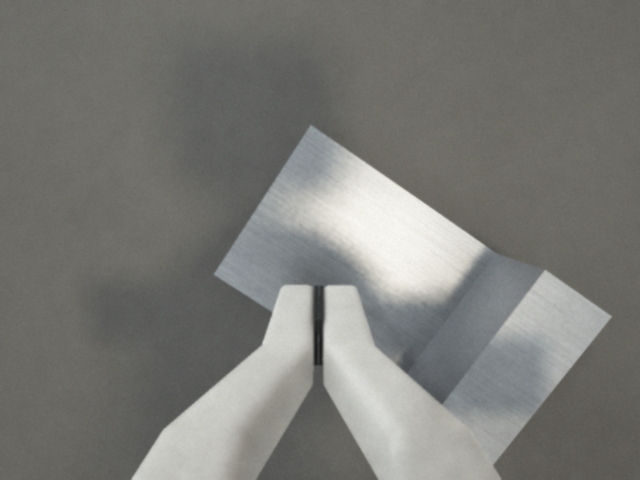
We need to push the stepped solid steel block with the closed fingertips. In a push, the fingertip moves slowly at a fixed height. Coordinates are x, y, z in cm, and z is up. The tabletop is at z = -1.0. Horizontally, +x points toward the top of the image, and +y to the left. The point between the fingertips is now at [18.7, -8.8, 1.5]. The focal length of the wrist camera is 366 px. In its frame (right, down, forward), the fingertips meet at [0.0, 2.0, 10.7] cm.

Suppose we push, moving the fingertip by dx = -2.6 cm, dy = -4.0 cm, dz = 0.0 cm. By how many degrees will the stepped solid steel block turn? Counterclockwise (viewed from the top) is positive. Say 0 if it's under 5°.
20

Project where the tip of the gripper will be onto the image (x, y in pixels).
[452, 390]

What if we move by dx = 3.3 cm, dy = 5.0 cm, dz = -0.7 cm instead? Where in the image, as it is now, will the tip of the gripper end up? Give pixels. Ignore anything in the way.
[152, 192]
